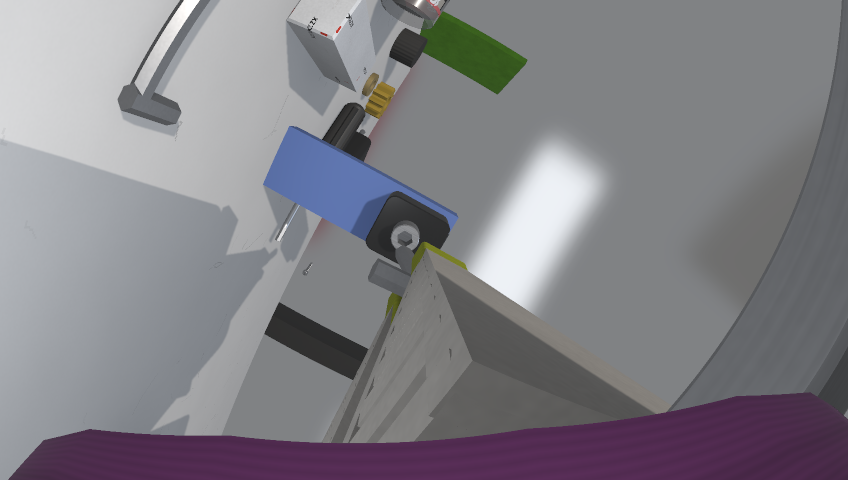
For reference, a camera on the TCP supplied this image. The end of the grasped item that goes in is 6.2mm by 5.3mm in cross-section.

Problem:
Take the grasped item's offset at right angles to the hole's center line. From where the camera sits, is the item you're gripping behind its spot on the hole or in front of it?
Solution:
In front

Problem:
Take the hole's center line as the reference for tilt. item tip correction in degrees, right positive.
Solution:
11

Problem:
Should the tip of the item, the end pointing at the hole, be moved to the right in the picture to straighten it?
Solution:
Yes

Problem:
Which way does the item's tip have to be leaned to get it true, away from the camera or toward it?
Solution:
Toward

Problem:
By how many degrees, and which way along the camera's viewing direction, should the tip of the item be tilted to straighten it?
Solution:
5° toward the camera

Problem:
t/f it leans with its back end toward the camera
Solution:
true
